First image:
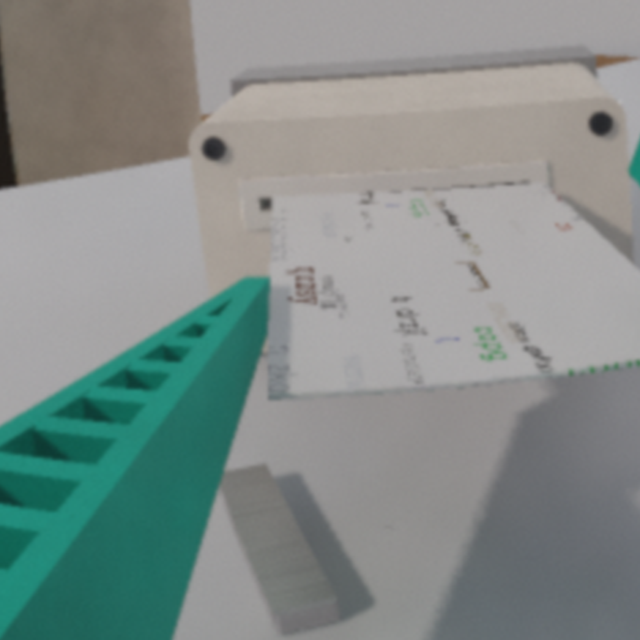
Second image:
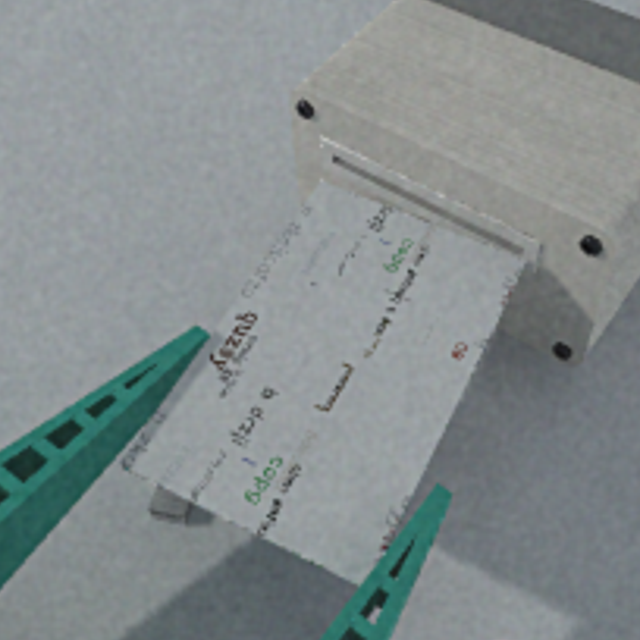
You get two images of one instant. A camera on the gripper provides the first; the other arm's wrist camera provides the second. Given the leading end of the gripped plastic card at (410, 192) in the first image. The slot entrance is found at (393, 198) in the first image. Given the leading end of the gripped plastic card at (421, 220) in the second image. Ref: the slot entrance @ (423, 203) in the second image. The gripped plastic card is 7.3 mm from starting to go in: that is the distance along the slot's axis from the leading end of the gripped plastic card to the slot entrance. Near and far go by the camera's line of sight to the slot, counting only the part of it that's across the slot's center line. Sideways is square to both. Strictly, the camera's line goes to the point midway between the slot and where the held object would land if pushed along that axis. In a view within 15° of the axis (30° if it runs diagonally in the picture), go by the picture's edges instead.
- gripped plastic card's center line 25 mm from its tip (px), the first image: (428, 229)
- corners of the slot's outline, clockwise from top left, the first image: (258, 197), (530, 180), (531, 194), (260, 211)
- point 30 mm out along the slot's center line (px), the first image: (384, 244)
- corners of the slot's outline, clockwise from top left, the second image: (332, 154), (523, 248), (522, 256), (332, 162)
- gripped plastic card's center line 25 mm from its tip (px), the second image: (376, 294)
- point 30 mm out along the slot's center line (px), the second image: (352, 281)
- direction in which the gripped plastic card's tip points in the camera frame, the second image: [0.44, -0.71, 0.55]
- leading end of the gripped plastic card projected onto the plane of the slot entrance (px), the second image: (437, 202)
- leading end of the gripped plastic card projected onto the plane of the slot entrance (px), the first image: (411, 183)
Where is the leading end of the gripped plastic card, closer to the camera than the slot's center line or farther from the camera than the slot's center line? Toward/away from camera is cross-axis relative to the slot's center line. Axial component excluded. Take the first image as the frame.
closer
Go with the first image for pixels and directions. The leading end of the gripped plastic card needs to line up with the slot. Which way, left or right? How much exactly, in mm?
3.1 mm left
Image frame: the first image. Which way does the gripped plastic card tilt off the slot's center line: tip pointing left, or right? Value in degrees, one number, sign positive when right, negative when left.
-9
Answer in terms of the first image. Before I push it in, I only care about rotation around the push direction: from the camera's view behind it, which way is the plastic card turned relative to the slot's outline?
Clockwise
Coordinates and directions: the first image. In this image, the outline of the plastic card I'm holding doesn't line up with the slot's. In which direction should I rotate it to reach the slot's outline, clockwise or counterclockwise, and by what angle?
Counterclockwise, 3°.
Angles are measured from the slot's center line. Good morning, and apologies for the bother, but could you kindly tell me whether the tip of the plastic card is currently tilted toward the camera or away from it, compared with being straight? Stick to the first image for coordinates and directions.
Away
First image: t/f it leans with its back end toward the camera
true
